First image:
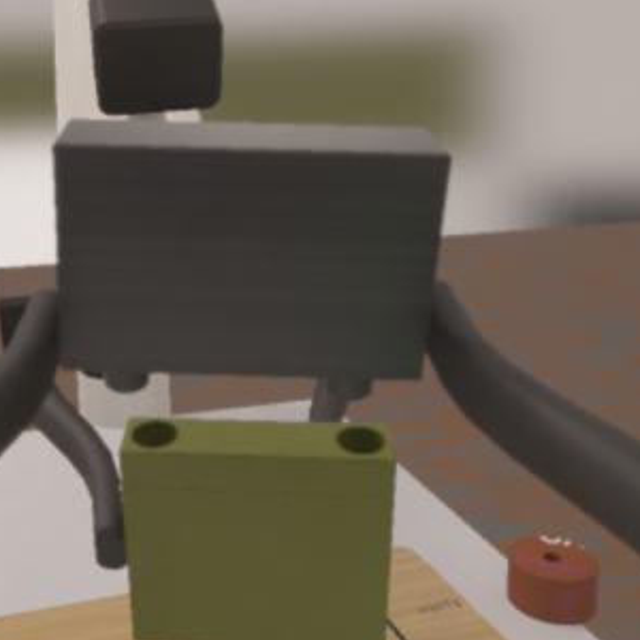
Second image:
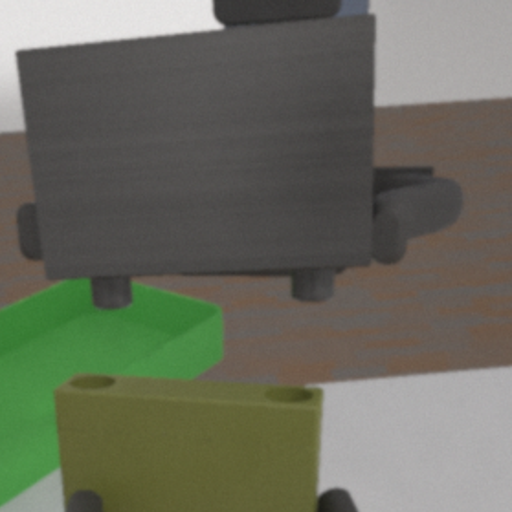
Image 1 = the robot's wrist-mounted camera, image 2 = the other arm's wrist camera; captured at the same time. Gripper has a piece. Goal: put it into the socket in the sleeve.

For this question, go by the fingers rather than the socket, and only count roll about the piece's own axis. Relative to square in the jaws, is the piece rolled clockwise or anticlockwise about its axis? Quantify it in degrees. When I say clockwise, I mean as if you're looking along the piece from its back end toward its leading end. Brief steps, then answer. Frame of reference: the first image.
Across its leading end, its midline runs from [104, 383] to [370, 391]
Square in the fingers, that would run from [104, 383] to [370, 391]
So it's rolled about 0°
So: 0°
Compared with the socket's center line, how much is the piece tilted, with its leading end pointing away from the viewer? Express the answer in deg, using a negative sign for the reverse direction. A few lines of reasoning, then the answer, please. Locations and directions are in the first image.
Leading end at [237, 387]
30 mm back along its center line: [245, 207]
If it were straight, that would be at [234, 206]
The difference has a component of 0.3 px toward the viewer
At about 2.29 px/mm, that's 0.3 / 2.29 = 0.1 mm
Its back end leans asin(0.1 / 30) = 0° that way
So: 0
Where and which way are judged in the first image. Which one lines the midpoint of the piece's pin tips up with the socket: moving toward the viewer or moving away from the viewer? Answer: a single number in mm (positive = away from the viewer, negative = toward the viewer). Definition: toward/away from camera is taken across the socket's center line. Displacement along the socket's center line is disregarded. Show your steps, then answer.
The first image: leading end at [237, 387], socket at [256, 437]
The second image: leading end at [210, 303], socket at [187, 388]
Let g be the gap along the axis, d the offset away from the first image's camera, and s the offset to the right in the first image
s ≈ -3.0 mm
In the first image it looks 7.6 mm out along the axis: 0.82 g + 0.57 d + 0.01 s = 7.6
In the second image it looks 14.6 mm out along the axis: 0.95 g - 0.3 d + 0.06 s = 14.6
Solving: g = 13.6 mm, d = -6.2 mm
So: 6.2
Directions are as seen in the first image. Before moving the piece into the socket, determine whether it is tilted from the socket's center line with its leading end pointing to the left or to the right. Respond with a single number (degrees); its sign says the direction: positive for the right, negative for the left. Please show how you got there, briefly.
Leading end at [237, 387]
30 mm back along its center line: [245, 207]
If it were straight, that would be at [234, 206]
The difference has a component of 11.5 px to the right
At about 6.94 px/mm, that's 11.5 / 6.94 = 1.7 mm
Its back end leans asin(1.7 / 30) = 3° that way, so its leading end points to the left
So: -3
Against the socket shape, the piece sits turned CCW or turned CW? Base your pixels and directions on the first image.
CCW
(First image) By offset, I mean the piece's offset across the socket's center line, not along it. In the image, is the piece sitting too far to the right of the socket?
No
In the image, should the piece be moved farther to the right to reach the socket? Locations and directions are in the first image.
Yes
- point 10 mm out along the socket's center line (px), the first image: [255, 385]
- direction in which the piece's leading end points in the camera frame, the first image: [-0.02, 0.93, 0.37]
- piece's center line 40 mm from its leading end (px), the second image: [195, 43]
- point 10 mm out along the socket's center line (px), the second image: [186, 331]
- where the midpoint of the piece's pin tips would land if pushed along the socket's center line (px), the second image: [211, 378]
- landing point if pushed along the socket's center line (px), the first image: [238, 459]
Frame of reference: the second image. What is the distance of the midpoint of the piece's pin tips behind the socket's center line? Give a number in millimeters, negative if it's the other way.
5.7
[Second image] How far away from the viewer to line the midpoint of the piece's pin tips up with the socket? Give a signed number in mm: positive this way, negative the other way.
-5.7
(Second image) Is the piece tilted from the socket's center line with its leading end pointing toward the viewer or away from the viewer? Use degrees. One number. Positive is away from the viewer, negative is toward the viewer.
-1
